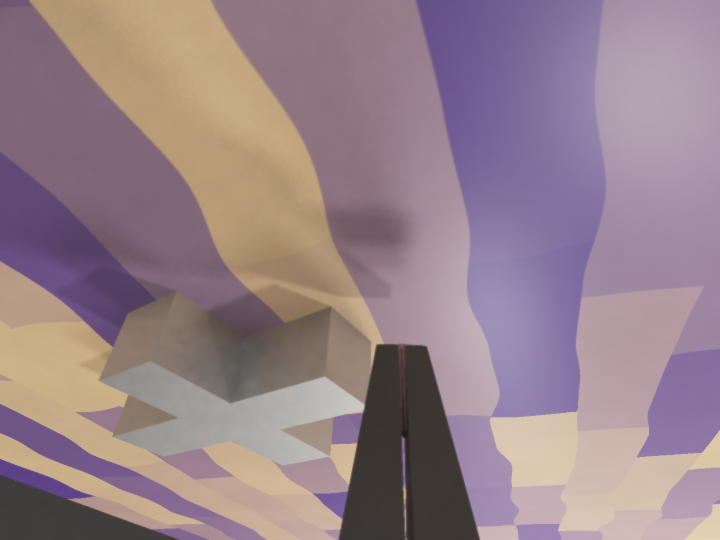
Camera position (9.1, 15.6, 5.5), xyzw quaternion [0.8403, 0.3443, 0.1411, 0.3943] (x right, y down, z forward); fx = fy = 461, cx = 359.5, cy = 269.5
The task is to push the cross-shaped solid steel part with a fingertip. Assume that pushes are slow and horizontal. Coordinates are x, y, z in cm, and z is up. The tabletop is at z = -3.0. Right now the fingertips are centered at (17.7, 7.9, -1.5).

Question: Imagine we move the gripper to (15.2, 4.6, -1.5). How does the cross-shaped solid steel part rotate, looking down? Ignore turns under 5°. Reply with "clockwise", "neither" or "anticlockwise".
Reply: anticlockwise
